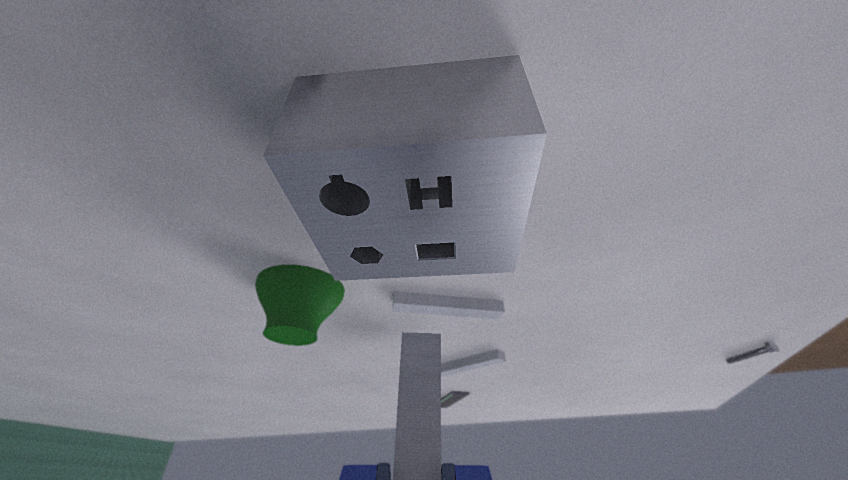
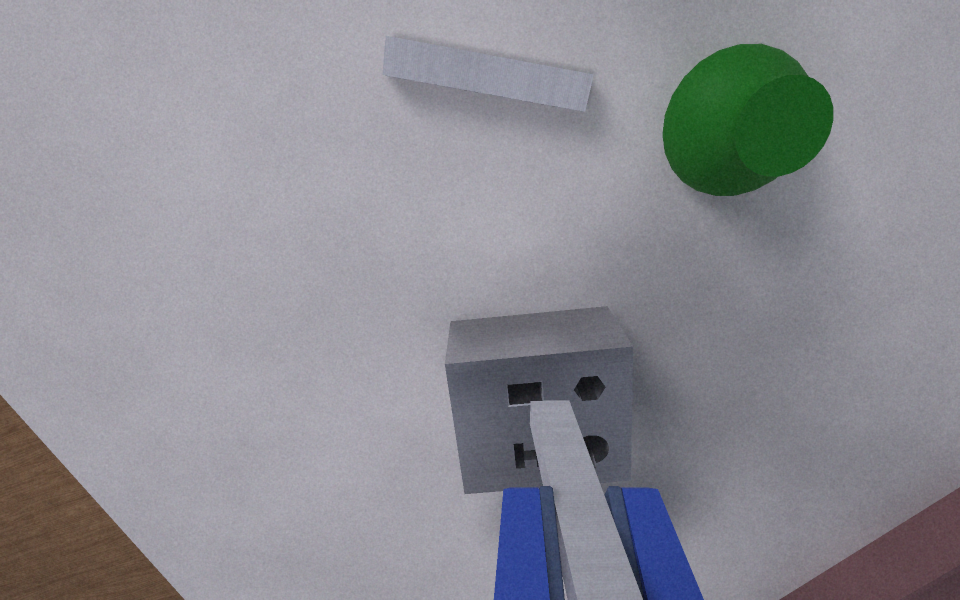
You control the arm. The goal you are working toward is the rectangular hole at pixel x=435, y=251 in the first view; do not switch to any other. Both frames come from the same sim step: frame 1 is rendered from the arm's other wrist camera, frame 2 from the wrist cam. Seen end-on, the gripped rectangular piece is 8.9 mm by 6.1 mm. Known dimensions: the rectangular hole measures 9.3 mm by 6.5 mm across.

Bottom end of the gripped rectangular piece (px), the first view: x=421, y=337
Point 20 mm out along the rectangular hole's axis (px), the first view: x=438, y=328
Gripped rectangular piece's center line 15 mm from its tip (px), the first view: x=419, y=407
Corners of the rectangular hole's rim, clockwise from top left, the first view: x=416, y=245, x=454, y=243, x=454, y=258, x=418, y=259
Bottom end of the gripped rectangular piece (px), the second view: x=549, y=411
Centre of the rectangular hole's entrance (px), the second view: x=525, y=394
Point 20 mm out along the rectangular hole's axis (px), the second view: x=532, y=441
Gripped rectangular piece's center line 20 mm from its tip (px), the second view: x=566, y=471
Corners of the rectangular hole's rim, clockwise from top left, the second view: x=507, y=385, x=541, y=382, x=542, y=402, x=509, y=405
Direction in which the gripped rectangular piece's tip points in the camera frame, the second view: [-0.03, -0.36, 0.93]
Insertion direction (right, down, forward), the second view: [0.00, -0.38, 0.93]
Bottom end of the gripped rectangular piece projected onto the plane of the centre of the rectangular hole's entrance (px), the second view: x=539, y=369
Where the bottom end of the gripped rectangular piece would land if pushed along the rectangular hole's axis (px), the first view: x=421, y=268

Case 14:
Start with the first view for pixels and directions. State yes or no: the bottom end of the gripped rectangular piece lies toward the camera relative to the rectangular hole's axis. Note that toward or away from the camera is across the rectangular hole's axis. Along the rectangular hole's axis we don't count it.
No

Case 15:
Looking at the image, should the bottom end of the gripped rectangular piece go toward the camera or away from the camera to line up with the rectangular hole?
Toward

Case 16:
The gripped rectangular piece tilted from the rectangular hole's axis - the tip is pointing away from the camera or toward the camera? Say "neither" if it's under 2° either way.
neither

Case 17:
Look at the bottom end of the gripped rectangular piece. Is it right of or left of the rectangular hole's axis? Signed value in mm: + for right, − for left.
-3.9

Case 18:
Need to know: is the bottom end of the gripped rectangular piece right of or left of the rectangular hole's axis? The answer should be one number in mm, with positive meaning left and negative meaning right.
3.9

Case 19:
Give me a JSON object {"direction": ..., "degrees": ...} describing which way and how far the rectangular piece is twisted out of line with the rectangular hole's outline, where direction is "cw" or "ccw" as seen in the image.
{"direction": "cw", "degrees": 6}

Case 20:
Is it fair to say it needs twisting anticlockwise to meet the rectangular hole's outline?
Yes

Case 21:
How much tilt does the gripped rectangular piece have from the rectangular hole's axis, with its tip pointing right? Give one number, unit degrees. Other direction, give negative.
2

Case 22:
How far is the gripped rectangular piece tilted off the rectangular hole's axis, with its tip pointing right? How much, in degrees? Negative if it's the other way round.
2

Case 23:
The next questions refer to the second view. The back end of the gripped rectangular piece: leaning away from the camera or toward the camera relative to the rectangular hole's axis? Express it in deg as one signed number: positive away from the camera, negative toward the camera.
-1
